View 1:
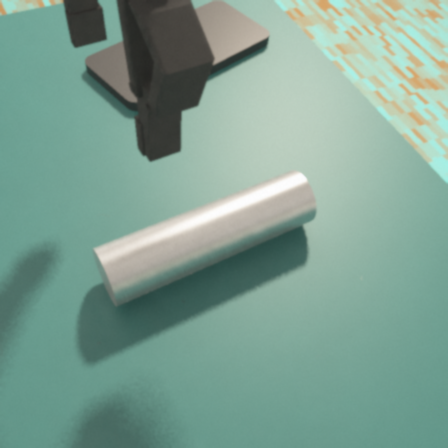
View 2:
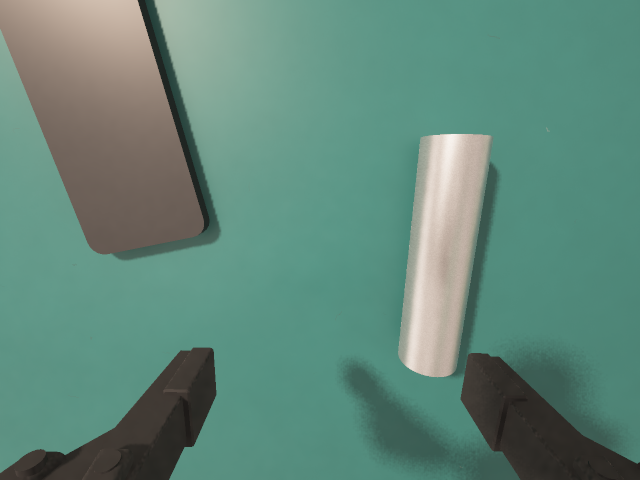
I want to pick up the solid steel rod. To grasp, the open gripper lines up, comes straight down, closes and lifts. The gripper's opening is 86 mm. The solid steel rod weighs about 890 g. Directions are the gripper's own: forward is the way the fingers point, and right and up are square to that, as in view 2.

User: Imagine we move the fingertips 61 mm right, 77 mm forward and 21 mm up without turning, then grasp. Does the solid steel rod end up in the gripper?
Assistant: Yes
